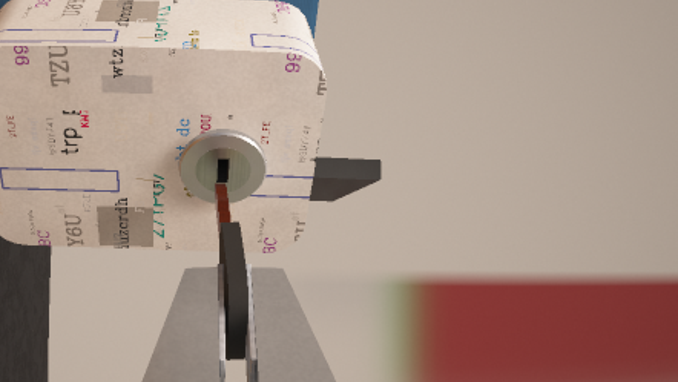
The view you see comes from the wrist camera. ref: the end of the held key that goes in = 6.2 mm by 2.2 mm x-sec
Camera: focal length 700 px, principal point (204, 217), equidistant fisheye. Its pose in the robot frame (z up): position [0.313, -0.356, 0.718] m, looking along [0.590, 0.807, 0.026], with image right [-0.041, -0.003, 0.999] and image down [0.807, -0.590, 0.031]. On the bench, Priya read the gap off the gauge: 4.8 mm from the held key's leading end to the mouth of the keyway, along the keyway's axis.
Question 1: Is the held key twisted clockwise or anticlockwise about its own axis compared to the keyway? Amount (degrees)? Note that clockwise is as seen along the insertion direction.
2 deg anticlockwise
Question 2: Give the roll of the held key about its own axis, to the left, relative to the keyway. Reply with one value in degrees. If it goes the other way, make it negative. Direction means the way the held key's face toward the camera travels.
2
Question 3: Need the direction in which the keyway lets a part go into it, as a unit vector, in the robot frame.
[-0.06, 1.00, 0.00]
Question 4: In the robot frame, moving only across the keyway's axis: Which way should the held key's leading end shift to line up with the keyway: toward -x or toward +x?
-x
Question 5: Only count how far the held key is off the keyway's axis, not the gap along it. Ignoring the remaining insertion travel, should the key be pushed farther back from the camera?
No.
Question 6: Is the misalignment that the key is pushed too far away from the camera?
Yes
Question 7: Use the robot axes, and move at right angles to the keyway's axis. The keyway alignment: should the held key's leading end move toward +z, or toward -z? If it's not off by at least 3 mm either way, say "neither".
neither
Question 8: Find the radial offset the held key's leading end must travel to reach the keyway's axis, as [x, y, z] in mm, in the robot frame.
[-0.8, 0.0, 0.7]
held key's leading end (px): (219, 186)
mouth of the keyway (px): (223, 170)
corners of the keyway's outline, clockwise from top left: (218, 158), (229, 158), (227, 182), (216, 182)
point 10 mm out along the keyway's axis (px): (224, 199)
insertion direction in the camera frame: [0.00, -0.64, 0.77]
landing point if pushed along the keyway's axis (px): (219, 173)
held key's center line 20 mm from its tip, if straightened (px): (221, 249)
